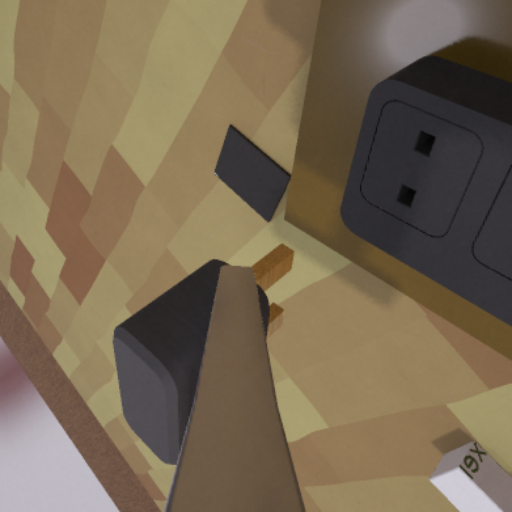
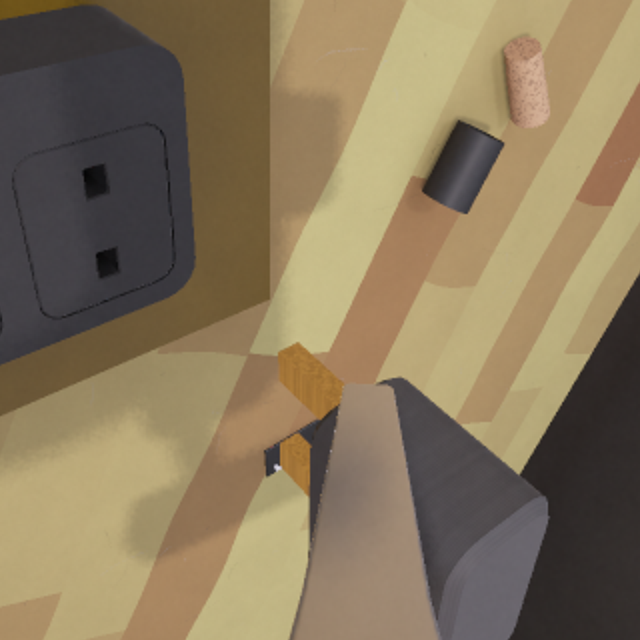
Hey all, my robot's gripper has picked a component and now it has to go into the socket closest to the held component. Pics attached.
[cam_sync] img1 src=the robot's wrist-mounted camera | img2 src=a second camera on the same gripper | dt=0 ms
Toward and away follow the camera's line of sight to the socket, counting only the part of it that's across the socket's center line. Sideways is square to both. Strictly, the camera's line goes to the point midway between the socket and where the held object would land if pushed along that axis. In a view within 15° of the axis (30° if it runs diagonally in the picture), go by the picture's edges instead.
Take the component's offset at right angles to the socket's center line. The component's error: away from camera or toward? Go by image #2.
Toward the camera.
